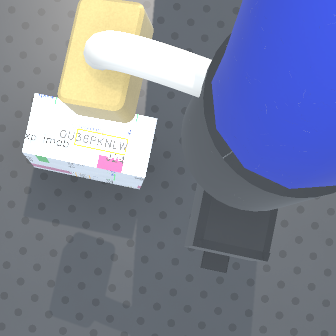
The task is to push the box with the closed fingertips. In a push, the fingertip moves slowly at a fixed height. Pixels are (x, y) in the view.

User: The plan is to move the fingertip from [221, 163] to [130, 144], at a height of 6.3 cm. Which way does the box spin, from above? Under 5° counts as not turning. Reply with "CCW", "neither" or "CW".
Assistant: neither

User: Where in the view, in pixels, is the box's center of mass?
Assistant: [91, 144]

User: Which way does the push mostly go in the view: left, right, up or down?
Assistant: left
